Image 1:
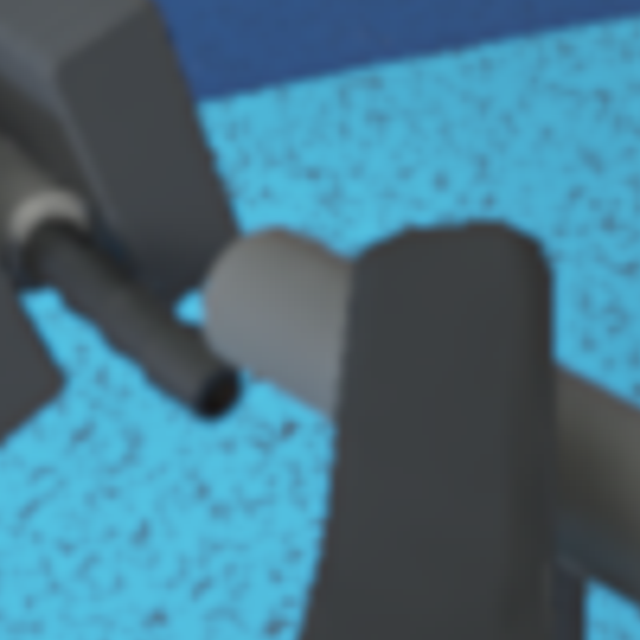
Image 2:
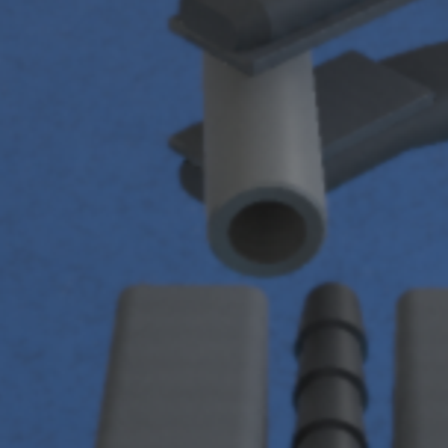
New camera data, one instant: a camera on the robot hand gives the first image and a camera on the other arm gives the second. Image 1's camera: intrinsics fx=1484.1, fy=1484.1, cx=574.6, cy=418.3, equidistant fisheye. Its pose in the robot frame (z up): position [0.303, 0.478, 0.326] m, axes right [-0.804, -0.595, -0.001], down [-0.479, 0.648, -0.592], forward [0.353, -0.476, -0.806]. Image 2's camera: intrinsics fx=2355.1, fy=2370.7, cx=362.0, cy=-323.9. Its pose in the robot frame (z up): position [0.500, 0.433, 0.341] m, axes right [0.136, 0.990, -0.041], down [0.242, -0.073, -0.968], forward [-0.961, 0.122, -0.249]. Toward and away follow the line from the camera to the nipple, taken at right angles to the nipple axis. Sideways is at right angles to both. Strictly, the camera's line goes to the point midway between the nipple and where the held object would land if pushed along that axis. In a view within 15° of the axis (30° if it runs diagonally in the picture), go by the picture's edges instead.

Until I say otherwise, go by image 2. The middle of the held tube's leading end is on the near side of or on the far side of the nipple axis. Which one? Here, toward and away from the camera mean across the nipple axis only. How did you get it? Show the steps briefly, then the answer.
Image 2: leading end at (267, 232), nipple at (331, 306)
Image 1: leading end at (258, 292), nipple at (220, 395)
Let g be the gap along the axis, d the offset away from image 2's camera, and s the offset to the right in image 2
s ≈ -4.7 mm
In image 2 it looks 4.9 mm out along the axis: 0.58 g - 0.81 d - 0.02 s = 4.9
In image 1 it looks -2.2 mm out along the axis: 0.75 g + 0.64 d - 0.17 s = -2.2
Solving: g = 0.7 mm, d = -5.5 mm
Answer: Near side
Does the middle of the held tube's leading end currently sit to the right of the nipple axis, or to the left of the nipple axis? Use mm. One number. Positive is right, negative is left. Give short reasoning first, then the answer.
Leading end at (267, 232), nipple at (331, 306)
Gap along the axis ≈ 0.6 mm
Pushed straight on, it lands at (266, 237)
Its miss has a component of 67.3 px left
Scale that way ≈ 14.31 px/mm
Offset = 67.3 / 14.31 = 4.7 mm
Answer: -4.7
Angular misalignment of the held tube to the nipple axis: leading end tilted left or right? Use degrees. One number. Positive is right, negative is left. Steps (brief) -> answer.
Leading end at (267, 232)
10 mm back along its center line: (261, 145)
If it were straight, that would be at (271, 154)
The difference has a component of 10.3 px left
At about 13.59 px/mm, that's 10.3 / 13.59 = 0.8 mm
Its back end leans asin(0.8 / 10) = 5° that way, so its leading end points right
Answer: 5
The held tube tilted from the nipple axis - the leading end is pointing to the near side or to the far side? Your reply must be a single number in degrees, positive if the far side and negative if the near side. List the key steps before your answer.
Leading end at (267, 232)
10 mm back along its center line: (261, 145)
If it were straight, that would be at (271, 154)
The difference has a component of 9.6 px to the near side
At about 11.84 px/mm, that's 9.6 / 11.84 = 0.8 mm
Its back end leans asin(0.8 / 10) = 5° that way, so its leading end points to the far side
Answer: 5
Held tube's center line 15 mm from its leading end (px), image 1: (438, 393)
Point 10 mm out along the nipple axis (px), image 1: (323, 483)
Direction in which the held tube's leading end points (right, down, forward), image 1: [-0.75, -0.40, 0.53]
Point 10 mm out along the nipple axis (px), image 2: (332, 224)
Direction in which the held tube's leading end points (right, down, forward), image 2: [0.08, 0.43, -0.90]
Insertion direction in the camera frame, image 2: [0.00, 0.35, -0.94]
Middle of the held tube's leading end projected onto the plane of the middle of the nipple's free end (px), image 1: (252, 287)
